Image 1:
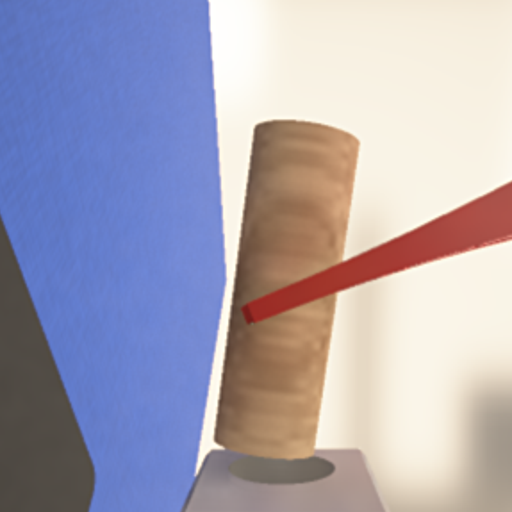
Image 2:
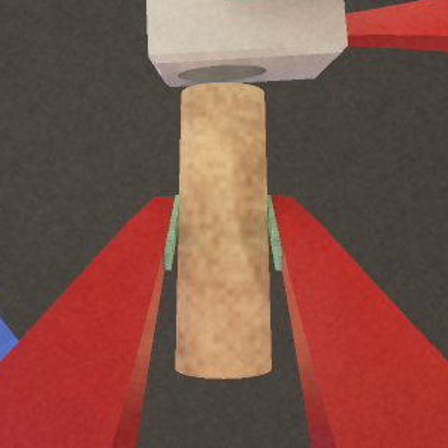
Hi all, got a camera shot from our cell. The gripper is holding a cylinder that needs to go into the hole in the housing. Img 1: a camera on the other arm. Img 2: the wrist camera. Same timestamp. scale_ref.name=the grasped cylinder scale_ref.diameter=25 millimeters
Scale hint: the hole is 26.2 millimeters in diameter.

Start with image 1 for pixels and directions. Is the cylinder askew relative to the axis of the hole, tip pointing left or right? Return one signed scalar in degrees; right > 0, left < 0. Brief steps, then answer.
Tip at [263, 445]
50 mm back along its center line: [292, 239]
If it were straight, that would be at [262, 236]
The difference has a component of 30.2 px right
At about 4.28 px/mm, that's 30.2 / 4.28 = 7.1 mm
Its back end leans asin(7.1 / 50) = 8° that way, so its tip points left
=> -8
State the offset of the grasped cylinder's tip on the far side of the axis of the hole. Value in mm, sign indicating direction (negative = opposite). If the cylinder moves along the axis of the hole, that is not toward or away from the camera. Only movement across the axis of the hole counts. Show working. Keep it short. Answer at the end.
Image 1: tip at [263, 445], hole at [281, 467]
Image 2: tip at [222, 94], hole at [222, 73]
Let g be the gap along the axis, d the offset away from image 1's camera, and s the offset to the right in image 1
s ≈ -4.4 mm
In image 1 it looks 5.3 mm out along the axis: 0.96 g + 0.29 d = 5.3
In image 2 it looks -0.2 mm across the axis (right is positive): -1.0 d - 0.01 s = -0.2
Solving: g = 5.4 mm, d = 0.2 mm
=> 0.2
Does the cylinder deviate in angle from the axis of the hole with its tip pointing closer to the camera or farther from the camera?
closer
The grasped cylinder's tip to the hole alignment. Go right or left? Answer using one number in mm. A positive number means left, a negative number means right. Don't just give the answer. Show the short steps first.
Tip at [263, 445], hole at [281, 467]
Gap along the axis ≈ 5.5 mm
Pushed straight in, it lands at [263, 467]
Its miss has a component of 18.0 px left
Scale that way ≈ 4.07 px/mm
Offset = 18.0 / 4.07 = 4.4 mm
=> -4.4
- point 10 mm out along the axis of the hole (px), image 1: [281, 427]
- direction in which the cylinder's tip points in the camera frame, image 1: [-0.14, 0.98, 0.10]
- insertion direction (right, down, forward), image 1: [0.00, 0.99, 0.16]
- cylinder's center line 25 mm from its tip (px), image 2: [223, 178]
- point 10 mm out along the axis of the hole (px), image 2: [224, 107]
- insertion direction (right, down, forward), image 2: [-0.06, -0.99, 0.16]
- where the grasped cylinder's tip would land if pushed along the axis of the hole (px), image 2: [221, 76]
